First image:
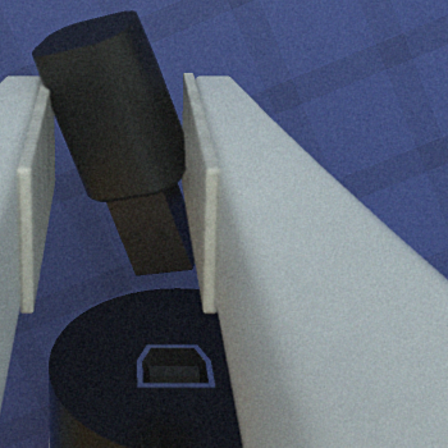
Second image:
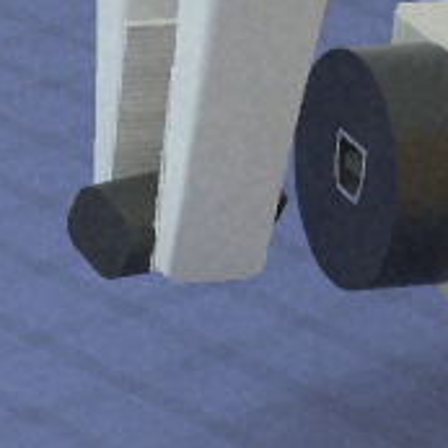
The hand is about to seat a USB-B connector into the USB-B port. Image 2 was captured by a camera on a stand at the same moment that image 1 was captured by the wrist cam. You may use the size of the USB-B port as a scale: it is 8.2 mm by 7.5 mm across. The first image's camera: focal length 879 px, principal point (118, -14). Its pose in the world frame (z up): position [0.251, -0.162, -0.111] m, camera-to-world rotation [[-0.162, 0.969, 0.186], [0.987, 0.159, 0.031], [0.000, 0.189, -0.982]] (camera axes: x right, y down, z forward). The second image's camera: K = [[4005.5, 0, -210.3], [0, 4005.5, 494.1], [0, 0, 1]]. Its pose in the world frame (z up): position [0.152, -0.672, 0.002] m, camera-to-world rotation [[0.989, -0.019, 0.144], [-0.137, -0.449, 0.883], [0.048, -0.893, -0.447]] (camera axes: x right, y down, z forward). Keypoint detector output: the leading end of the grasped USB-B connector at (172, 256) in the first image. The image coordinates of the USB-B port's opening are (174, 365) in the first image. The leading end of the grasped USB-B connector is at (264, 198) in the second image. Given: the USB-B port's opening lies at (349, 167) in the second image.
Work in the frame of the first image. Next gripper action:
Tilt the USB-B connector's tail end 20 deg to the right and 5 deg away from the viewer, pivoting on its leading end. Turn it 21 deg anticlockwise, as seen from its tail end. Move the USB-B connector 0.004 m toward the viewer. Then slide it straight in.
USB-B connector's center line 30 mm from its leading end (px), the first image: (91, 50)
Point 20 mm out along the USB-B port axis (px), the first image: (176, 220)
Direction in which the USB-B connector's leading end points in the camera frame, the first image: [0.34, 0.91, 0.23]
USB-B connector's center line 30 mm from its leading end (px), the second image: (111, 230)
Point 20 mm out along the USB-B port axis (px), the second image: (223, 177)
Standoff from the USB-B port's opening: 0.013 m
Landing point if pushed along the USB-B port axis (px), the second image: (347, 192)
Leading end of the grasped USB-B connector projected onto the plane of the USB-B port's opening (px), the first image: (171, 347)
